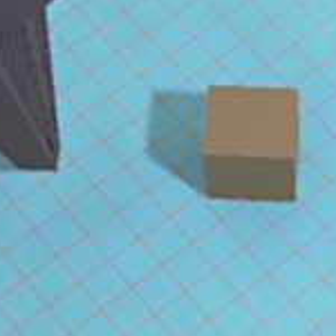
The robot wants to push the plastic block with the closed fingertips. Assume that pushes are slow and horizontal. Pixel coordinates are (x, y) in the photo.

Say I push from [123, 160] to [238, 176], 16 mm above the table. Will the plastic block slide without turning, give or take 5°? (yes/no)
no

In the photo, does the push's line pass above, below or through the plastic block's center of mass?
Below it

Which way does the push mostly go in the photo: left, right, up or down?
right
